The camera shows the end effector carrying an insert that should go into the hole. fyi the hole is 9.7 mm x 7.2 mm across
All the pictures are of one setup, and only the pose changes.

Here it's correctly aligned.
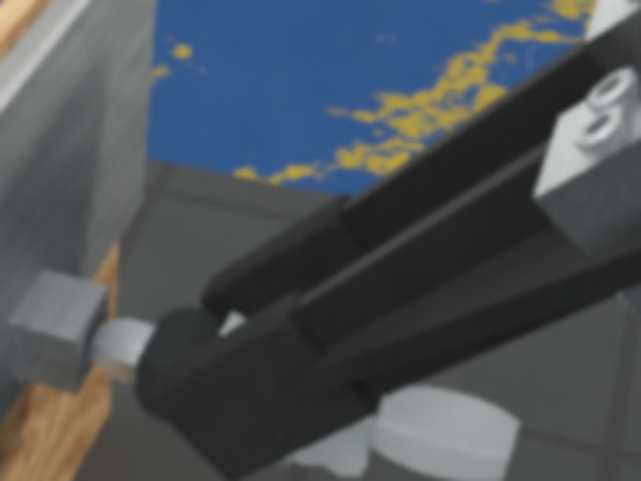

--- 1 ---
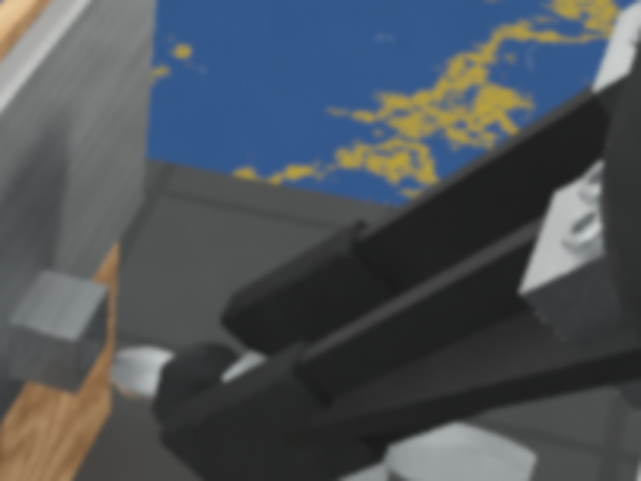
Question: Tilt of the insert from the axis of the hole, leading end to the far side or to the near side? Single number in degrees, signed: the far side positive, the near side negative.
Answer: 2.0

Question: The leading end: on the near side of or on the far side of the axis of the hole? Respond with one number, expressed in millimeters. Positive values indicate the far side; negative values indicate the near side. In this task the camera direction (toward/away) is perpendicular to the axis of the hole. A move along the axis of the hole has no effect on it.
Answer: 2.6

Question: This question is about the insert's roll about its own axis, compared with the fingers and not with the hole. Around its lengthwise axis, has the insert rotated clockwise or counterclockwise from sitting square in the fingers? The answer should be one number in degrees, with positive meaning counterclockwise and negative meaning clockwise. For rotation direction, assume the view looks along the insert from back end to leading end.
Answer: -30.2
